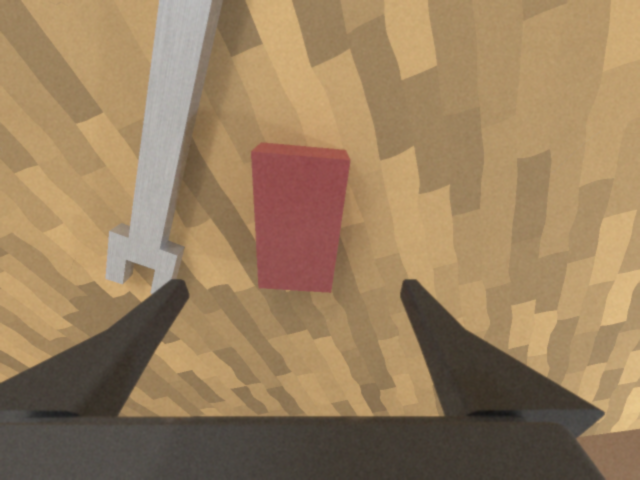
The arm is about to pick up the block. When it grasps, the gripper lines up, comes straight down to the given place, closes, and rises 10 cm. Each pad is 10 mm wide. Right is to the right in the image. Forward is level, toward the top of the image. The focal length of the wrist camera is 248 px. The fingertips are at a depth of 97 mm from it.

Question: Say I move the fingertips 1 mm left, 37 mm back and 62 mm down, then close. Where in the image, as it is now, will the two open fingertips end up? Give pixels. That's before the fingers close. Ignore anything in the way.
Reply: (242, 267) and (364, 267)

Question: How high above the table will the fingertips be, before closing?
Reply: 8 mm

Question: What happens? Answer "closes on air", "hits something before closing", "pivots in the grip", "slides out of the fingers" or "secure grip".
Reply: secure grip

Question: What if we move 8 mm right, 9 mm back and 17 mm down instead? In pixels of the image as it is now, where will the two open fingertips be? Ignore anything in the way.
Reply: (225, 278) and (404, 278)

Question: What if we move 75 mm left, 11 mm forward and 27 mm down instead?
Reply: (45, 230) and (227, 230)

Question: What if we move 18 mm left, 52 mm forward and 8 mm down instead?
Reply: (97, 143) and (365, 143)

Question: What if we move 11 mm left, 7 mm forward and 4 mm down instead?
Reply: (158, 267) and (373, 267)
